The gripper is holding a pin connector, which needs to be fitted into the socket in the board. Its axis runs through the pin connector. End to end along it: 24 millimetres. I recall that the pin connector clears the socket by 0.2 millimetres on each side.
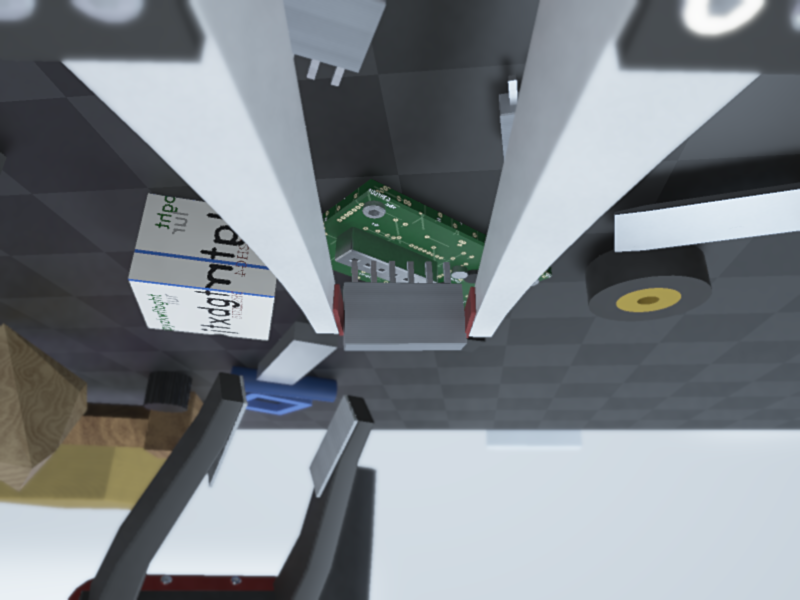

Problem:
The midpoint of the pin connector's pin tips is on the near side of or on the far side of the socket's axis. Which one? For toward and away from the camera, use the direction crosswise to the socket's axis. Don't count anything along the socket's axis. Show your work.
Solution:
Leading end at (400, 262), socket at (388, 273)
Gap along the axis ≈ 7.2 mm
Pushed straight in, it lands at (401, 239)
Its miss has a component of 34.2 px to the near side
Scale that way ≈ 1.57 px/mm
Offset = 34.2 / 1.57 = 21.8 mm
=> near side
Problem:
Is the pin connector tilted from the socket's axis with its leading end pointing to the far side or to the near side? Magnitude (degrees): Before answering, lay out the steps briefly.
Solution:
If it were straight, the pin connector would be seen about 63° from end-on
It's seen about 66° from end-on
Its back end leans 66 - 63 = 3° to the far side, so its leading end points to the near side
=> near side, 3°
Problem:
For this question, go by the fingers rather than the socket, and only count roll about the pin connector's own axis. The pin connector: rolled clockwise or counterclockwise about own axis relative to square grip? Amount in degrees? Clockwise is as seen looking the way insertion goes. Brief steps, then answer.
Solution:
Across its leading end, its midline runs from (351, 261) to (448, 263)
Square in the fingers, that would run from (351, 264) to (450, 260)
So it's rolled about 9° clockwise
=> clockwise, 9°
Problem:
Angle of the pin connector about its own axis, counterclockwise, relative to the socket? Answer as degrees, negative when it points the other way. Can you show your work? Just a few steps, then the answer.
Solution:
Across its leading end, its midline runs from (351, 261) to (448, 263)
Matched to the socket, that would run from (361, 250) to (436, 272)
So it's rolled about 31° counterclockwise
=> 31
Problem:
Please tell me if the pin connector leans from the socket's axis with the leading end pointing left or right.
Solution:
left
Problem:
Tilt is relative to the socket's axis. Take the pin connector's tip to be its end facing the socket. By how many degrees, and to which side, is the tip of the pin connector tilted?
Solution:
4° to the left
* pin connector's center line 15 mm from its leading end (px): (403, 314)
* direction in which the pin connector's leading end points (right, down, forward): [-0.05, -0.94, 0.34]
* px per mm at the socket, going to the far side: 1.4
